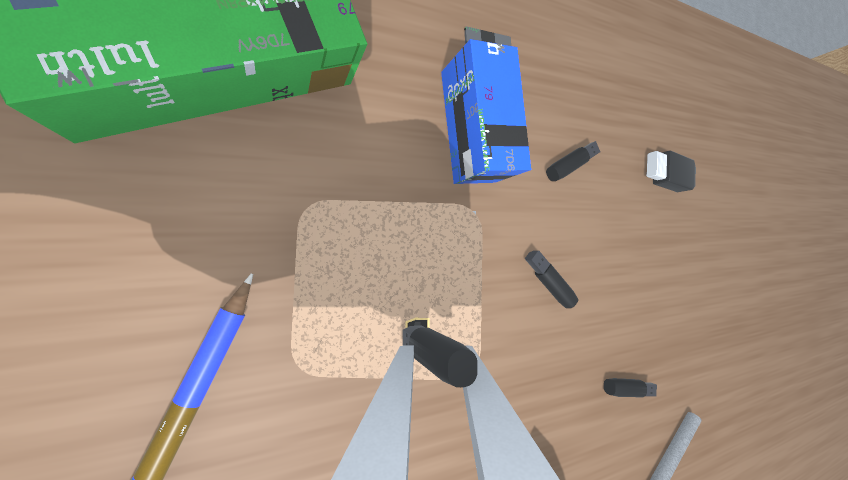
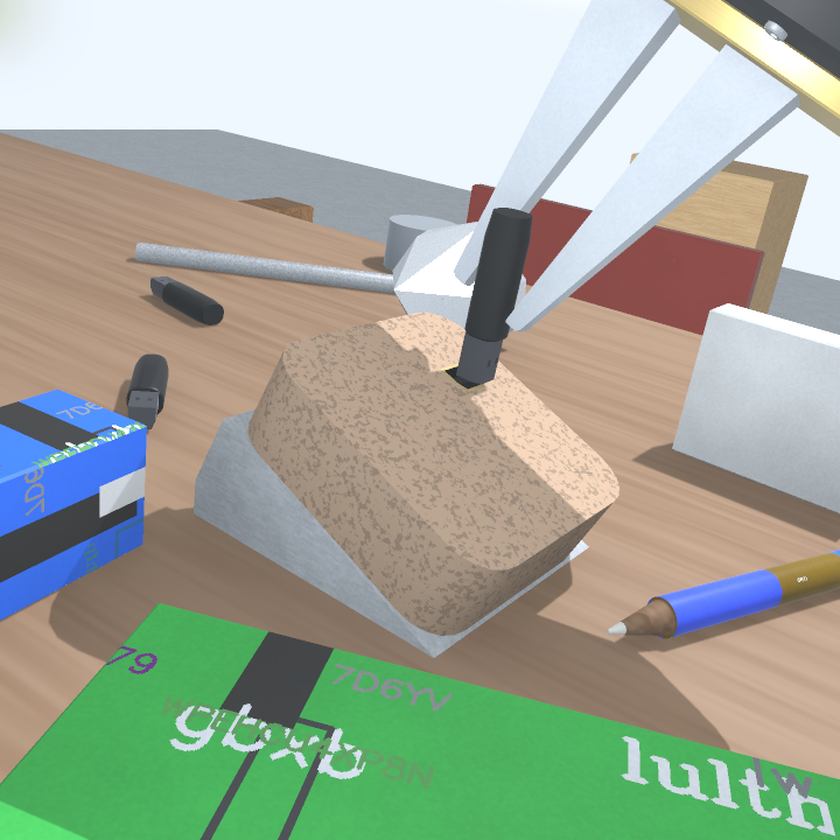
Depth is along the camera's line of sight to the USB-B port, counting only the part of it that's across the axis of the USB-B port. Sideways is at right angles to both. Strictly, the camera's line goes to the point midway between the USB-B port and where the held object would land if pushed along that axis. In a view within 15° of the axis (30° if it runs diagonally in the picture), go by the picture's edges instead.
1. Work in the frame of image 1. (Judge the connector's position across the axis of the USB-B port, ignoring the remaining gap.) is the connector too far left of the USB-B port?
yes
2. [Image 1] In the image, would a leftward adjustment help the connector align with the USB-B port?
No
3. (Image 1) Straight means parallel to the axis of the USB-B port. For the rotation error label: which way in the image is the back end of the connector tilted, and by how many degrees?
Right, 20°
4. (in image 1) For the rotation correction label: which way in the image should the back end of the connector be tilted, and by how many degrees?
Left, 20°
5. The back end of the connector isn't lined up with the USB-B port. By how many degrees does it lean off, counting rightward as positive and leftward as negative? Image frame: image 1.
+20°
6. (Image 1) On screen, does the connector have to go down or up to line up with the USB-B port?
Up
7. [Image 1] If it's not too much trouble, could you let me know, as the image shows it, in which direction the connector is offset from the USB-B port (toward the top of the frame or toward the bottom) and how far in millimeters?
Toward the bottom of the frame, 2 mm
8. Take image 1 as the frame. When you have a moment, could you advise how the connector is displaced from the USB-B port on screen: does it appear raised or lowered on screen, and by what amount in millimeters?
Lowered, 2 mm
